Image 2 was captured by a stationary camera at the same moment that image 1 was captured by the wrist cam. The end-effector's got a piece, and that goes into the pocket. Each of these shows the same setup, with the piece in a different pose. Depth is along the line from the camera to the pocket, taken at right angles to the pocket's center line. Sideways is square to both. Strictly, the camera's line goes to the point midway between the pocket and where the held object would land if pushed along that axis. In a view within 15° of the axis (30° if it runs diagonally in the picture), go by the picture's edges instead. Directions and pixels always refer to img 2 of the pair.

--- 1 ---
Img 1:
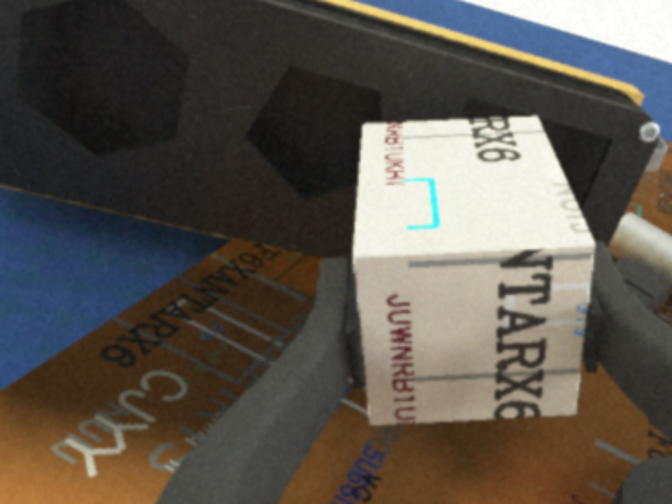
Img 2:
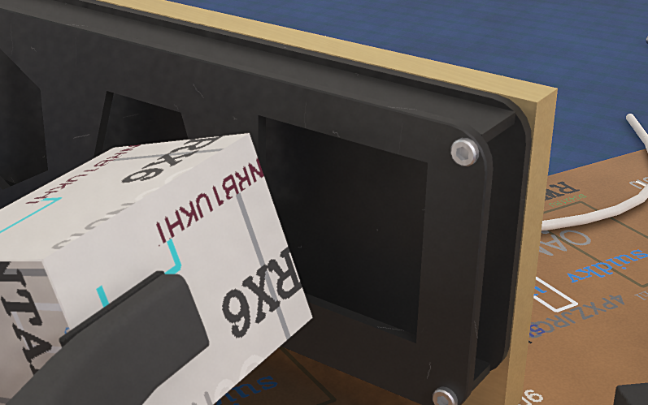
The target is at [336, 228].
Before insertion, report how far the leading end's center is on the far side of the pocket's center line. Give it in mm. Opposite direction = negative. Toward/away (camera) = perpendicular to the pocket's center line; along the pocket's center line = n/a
18.4
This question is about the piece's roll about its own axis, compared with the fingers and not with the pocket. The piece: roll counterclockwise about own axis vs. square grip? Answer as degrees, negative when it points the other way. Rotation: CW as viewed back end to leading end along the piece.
-1
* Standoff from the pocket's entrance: 20.3 mm

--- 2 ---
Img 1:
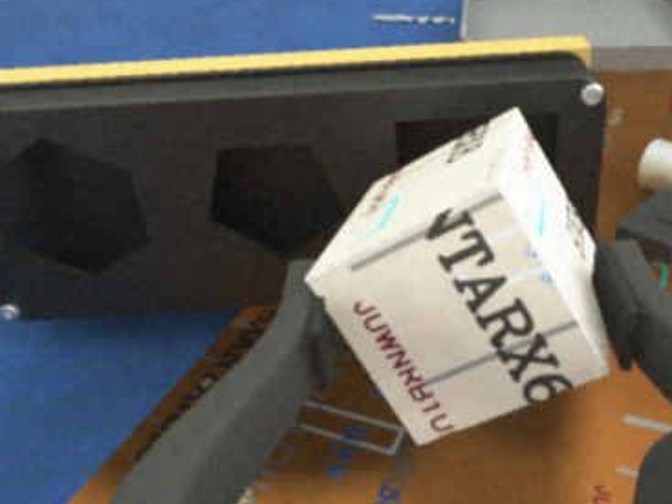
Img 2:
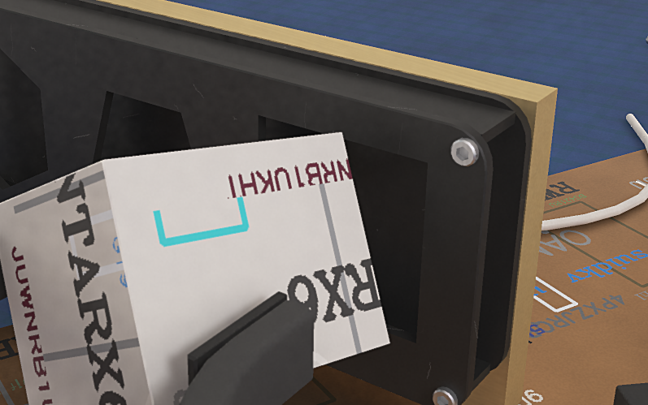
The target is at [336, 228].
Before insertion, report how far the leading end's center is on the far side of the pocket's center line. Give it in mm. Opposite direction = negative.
-0.6
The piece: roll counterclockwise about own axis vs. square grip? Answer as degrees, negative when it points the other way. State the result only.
28
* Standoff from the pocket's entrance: 17.4 mm

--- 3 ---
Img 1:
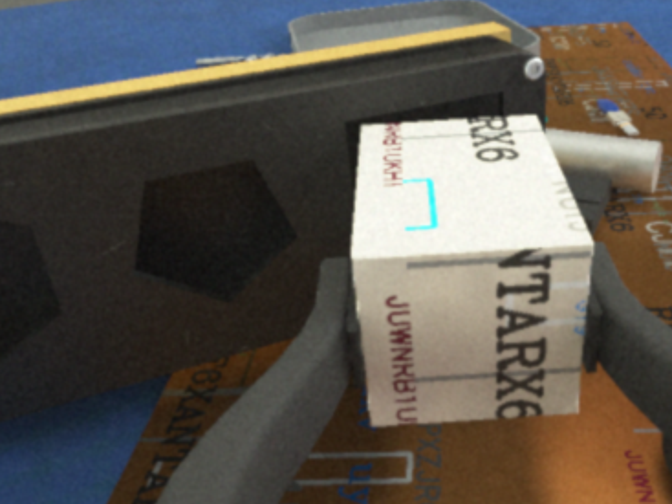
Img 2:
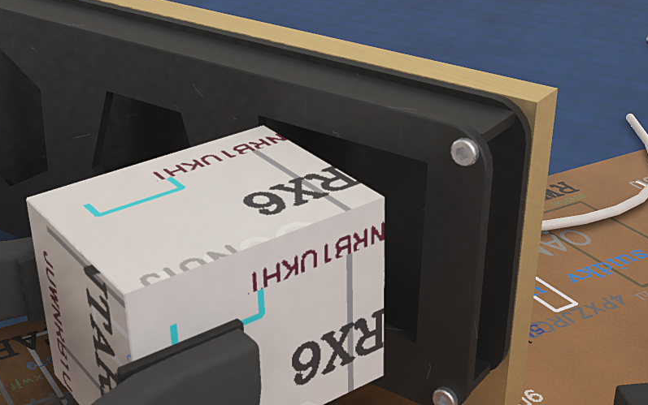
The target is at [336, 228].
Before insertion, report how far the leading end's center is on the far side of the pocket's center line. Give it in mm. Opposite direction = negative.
-1.4
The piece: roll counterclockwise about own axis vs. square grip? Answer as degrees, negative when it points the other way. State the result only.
0
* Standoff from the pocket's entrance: 9.5 mm

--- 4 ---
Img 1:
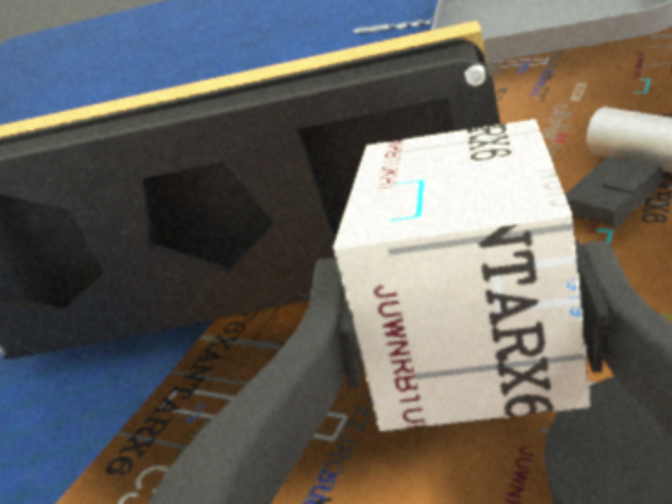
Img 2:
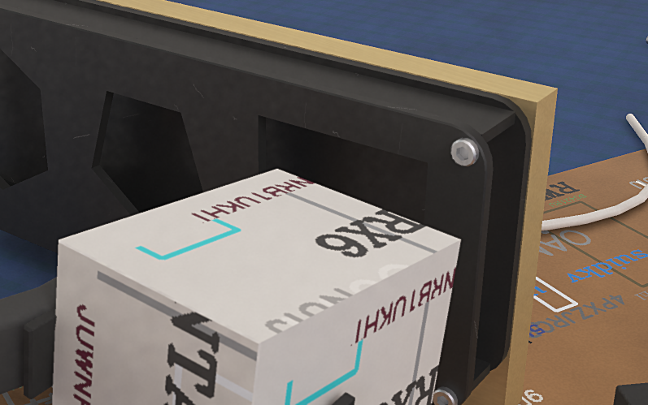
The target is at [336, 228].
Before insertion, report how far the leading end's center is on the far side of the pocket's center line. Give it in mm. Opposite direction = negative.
-15.9
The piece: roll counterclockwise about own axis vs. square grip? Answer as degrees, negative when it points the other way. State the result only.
7
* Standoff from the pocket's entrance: 28.2 mm
